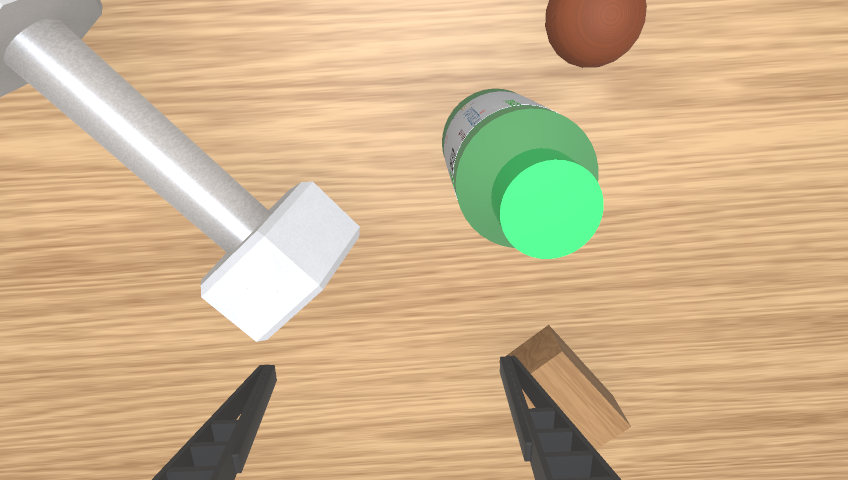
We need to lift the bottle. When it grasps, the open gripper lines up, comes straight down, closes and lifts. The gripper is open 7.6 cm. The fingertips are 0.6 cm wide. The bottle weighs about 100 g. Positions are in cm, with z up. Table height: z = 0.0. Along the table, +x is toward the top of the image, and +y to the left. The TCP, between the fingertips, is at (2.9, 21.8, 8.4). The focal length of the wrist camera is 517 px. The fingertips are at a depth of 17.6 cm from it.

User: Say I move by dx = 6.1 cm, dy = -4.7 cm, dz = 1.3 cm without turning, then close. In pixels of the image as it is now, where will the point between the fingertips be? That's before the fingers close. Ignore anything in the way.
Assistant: (550, 205)

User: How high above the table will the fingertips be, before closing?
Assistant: 9.7 cm

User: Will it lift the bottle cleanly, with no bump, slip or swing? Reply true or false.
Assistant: true

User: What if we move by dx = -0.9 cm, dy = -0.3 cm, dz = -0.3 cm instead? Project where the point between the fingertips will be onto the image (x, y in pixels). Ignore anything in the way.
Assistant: (398, 385)

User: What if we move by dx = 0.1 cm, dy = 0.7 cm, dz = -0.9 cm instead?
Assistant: (370, 350)

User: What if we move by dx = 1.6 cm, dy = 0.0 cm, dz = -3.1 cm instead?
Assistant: (390, 286)

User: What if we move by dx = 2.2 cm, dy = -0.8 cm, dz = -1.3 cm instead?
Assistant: (410, 292)

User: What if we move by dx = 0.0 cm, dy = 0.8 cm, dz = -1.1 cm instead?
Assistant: (368, 350)

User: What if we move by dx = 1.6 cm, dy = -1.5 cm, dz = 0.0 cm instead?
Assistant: (434, 325)

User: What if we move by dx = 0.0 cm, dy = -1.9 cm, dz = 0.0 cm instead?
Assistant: (444, 367)
